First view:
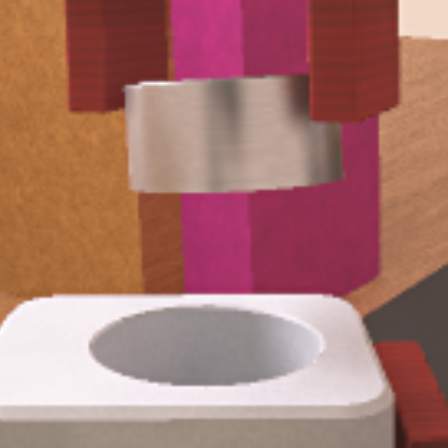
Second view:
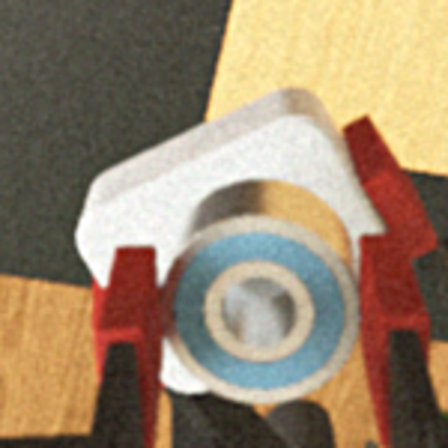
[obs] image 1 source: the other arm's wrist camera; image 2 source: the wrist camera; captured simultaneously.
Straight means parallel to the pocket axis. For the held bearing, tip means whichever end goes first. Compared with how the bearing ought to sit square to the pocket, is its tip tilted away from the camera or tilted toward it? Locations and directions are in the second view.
Away from the camera
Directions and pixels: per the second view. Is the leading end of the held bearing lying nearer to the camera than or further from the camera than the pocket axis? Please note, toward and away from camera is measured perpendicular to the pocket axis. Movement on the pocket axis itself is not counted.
Nearer
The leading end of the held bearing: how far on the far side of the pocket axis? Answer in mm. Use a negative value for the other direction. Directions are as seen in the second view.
-12
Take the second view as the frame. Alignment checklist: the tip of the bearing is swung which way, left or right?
right
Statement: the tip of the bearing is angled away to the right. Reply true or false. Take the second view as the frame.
true
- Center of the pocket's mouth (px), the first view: (206, 341)
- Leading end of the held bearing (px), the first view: (236, 181)
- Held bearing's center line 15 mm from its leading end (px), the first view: (230, 92)
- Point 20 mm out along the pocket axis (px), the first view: (202, 217)
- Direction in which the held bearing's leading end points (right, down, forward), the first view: [0.06, 1.00, -0.05]
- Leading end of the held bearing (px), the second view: (263, 264)
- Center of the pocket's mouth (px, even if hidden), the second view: (260, 252)
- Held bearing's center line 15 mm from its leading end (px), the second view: (259, 305)
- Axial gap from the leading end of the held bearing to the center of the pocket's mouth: 24 mm
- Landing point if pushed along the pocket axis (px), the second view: (260, 204)
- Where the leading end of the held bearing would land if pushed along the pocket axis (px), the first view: (239, 319)
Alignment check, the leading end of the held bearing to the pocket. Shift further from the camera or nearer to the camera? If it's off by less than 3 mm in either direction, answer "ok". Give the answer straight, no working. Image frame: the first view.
Nearer
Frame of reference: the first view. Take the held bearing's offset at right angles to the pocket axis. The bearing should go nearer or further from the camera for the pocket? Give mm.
Nearer, 11 mm.
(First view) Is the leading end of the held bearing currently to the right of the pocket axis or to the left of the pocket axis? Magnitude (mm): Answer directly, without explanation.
Right, 6 mm
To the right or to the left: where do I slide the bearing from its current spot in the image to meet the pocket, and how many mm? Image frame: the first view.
To the left, 6 mm
